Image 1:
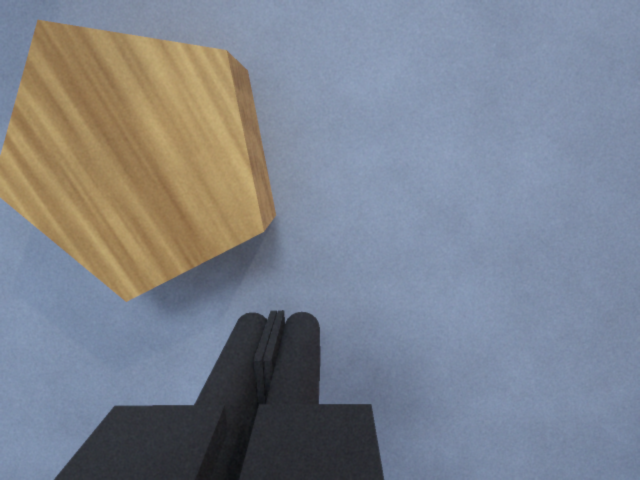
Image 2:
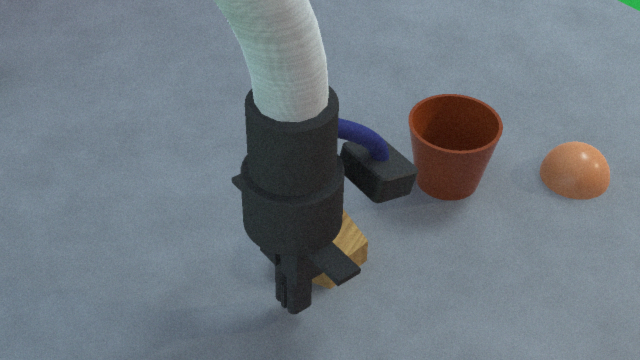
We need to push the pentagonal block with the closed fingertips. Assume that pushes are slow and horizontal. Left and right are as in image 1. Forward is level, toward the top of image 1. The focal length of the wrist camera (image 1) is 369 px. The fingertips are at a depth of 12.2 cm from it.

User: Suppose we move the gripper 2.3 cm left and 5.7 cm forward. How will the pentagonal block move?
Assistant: It slides, and turns counterclockwise by about 15° (seen from above).
